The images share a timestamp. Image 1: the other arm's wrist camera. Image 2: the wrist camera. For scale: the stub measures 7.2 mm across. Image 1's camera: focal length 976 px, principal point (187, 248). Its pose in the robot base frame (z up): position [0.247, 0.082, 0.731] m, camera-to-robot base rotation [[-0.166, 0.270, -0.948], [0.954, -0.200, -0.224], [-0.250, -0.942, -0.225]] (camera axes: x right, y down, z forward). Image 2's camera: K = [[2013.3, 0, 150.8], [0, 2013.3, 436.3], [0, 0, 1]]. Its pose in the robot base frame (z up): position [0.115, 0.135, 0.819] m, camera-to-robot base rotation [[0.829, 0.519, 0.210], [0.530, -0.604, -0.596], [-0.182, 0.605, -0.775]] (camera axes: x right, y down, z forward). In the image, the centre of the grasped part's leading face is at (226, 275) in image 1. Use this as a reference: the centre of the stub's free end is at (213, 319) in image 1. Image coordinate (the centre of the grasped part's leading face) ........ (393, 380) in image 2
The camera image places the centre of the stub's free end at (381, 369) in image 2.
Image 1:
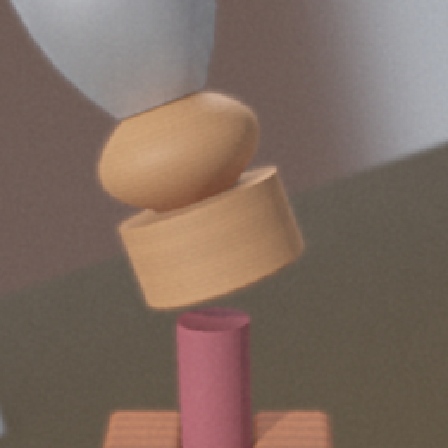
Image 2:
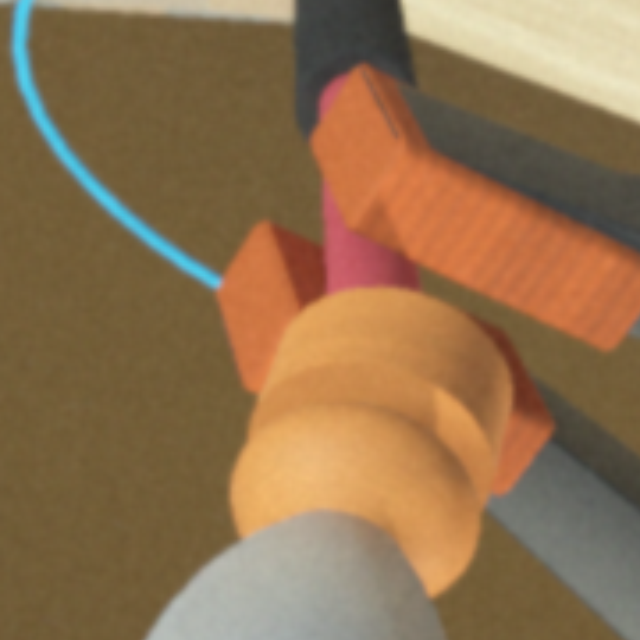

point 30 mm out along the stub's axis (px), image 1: (203, 10)
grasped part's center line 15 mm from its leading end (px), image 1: (172, 132)
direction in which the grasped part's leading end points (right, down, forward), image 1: [0.35, 0.92, 0.16]
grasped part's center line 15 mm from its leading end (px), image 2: (348, 528)
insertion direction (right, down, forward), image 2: [0.06, -0.46, 0.89]
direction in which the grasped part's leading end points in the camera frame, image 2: [0.28, -0.65, 0.71]
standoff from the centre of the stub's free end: 4.5 mm
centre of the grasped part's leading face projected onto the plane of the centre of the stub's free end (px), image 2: (390, 352)
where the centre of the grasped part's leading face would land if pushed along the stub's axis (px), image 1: (227, 318)

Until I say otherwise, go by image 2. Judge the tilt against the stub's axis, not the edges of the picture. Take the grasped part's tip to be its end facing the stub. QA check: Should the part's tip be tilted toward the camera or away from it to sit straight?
The tip should be tilted 13.1° away from the camera.

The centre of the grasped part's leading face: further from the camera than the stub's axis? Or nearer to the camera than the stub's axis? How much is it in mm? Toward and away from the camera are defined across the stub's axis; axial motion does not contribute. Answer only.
1.2 mm nearer

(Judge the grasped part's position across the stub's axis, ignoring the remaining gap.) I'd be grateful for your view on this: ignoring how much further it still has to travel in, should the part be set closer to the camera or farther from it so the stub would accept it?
farther

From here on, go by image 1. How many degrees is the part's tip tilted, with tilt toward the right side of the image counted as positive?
18.8°

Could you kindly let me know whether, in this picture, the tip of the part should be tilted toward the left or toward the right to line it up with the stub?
The tip should be tilted toward the left.
